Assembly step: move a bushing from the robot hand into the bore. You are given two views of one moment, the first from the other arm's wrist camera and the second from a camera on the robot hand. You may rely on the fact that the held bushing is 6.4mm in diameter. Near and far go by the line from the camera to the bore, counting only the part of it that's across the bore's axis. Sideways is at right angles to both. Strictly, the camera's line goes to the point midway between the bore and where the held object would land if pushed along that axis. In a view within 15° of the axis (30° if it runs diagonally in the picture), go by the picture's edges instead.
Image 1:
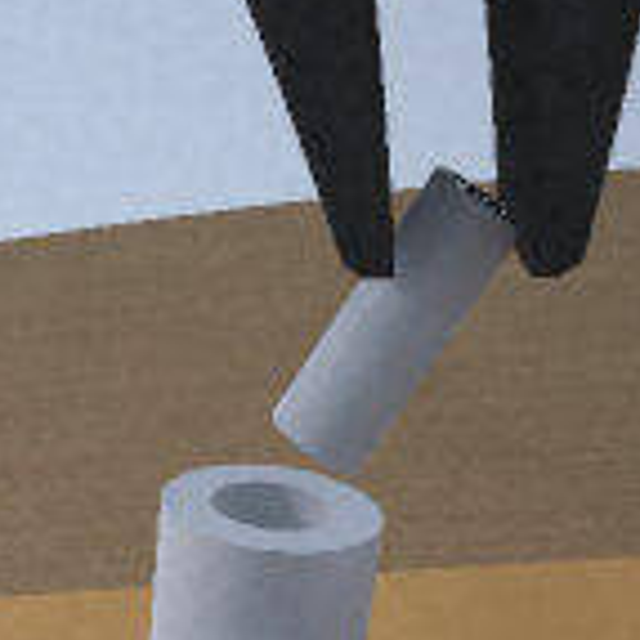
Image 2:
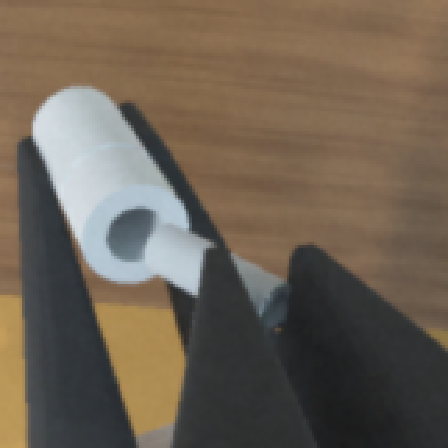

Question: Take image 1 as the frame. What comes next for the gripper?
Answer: Swing the bushing's rear end 28.1° to the left, pivoting on its tip. Shift the bushing 2.3 mm to the left. Then slide it straight in.
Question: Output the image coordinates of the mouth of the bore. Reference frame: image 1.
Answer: (272, 505)
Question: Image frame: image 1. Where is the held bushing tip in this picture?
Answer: (315, 442)
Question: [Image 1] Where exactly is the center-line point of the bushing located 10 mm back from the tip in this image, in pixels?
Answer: (405, 311)
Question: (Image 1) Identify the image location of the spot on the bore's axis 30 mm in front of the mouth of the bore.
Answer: (305, 16)
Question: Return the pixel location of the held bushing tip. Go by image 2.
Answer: (162, 247)
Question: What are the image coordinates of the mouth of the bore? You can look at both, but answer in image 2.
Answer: (135, 235)
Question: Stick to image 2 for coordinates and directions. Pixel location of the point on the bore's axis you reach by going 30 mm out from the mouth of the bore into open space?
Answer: (211, 376)
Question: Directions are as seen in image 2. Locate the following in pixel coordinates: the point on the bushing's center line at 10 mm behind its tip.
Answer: (222, 279)
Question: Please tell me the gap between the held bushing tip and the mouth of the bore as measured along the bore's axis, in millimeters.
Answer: 4.3
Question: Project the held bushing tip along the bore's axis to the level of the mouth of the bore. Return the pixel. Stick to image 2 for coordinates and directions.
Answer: (153, 231)
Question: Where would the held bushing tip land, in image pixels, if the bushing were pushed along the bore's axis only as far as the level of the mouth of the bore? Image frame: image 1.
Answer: (308, 507)
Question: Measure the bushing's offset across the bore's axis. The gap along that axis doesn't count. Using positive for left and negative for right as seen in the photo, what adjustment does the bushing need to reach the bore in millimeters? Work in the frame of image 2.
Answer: +2.2 mm
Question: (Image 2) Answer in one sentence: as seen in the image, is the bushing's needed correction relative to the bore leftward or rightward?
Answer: Its needed correction is leftward.
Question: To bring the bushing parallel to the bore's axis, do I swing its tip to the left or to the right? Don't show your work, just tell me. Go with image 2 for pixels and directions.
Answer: right
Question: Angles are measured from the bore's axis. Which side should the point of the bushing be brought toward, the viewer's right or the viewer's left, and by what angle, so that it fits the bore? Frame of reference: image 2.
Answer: The viewer's right, 25.0°
